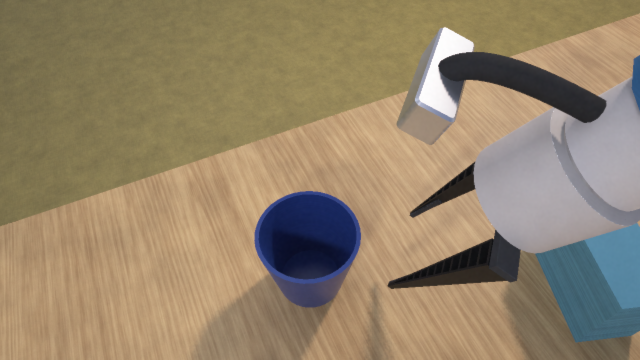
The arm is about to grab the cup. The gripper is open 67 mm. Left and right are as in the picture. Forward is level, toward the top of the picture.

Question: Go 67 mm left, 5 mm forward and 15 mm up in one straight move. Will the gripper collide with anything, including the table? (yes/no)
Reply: yes
